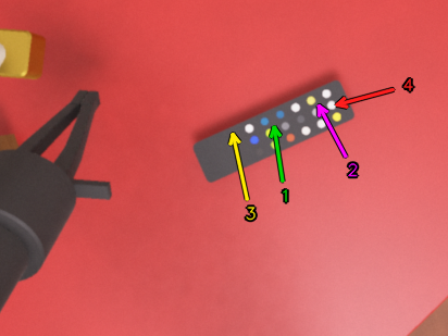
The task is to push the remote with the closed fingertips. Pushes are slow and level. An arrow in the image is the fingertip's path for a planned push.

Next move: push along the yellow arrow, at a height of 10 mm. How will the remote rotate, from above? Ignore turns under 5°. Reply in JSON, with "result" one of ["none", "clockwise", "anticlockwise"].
{"result": "clockwise"}
